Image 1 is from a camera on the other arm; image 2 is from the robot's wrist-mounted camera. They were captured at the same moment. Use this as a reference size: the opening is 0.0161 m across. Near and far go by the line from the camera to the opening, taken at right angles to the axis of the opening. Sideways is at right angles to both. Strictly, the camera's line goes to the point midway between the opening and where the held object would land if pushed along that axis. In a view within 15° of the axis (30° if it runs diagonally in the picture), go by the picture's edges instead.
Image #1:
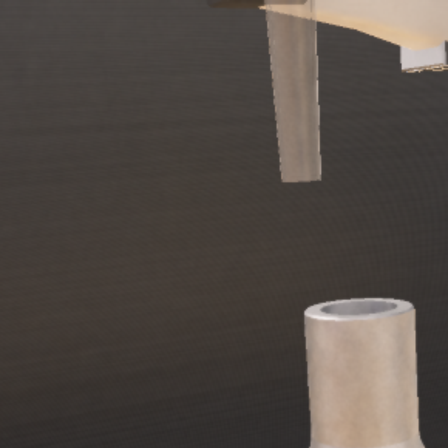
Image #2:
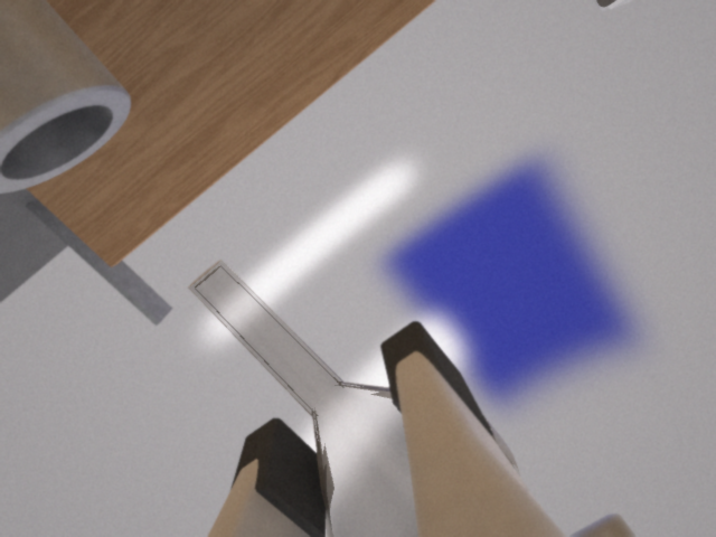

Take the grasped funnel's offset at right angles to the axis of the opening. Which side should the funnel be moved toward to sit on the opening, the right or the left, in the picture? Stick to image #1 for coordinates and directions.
right
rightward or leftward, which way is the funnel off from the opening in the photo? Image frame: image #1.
leftward
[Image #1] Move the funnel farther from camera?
Yes
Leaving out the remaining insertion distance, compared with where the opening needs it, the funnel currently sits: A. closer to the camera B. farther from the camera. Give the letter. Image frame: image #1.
A
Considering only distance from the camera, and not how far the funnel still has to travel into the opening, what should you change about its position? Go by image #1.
Move it farther from the camera
